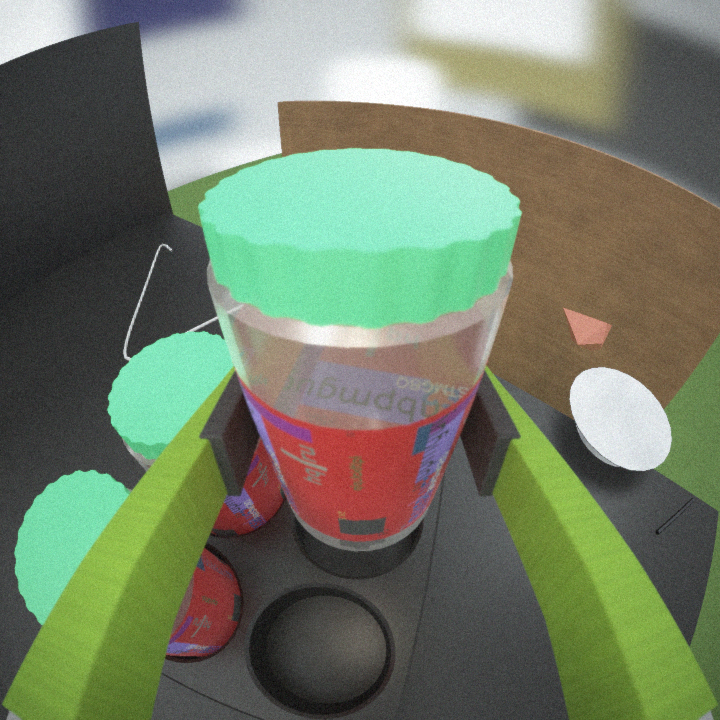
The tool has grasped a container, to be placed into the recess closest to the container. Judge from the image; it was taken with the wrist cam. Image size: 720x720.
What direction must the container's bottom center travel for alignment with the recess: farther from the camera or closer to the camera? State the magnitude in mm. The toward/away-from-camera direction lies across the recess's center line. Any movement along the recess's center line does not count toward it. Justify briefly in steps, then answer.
Bottom at [360, 483], recess at [357, 514]
Gap along the axis ≈ 39.9 mm
Pushed straight in, it lands at [360, 513]
Its miss has a component of 0.9 px farther from the camera
Scale that way ≈ 1.71 px/mm
Offset = 0.9 / 1.71 = 0.5 mm
Answer: Closer, 0.5 mm
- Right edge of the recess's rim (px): [419, 512]
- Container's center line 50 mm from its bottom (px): [360, 417]
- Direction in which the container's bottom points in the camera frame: [0.00, 0.70, 0.71]
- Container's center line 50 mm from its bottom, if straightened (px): [359, 417]
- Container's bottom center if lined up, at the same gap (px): [356, 484]
